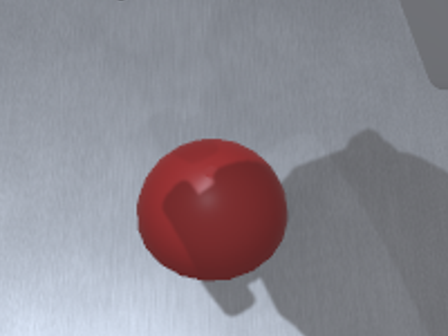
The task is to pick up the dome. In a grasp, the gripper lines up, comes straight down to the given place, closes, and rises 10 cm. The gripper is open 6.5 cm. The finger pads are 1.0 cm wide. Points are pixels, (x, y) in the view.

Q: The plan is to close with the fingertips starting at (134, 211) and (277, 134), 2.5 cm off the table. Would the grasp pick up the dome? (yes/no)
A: no
